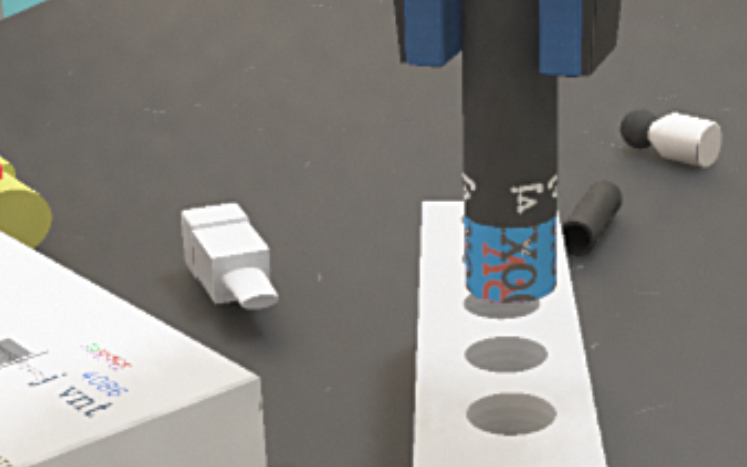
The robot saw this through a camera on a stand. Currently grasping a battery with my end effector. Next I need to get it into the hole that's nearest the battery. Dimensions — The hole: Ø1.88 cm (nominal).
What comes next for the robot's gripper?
It's lined up and straight, so push it straight in.
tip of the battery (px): (510,286)
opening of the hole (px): (511,413)
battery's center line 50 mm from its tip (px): (510,41)
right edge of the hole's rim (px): (556,413)
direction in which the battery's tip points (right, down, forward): [0.01, 0.92, 0.39]
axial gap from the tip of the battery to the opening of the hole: 0.0288 m
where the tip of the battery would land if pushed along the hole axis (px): (511,413)
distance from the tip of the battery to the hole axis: 0.0000 m
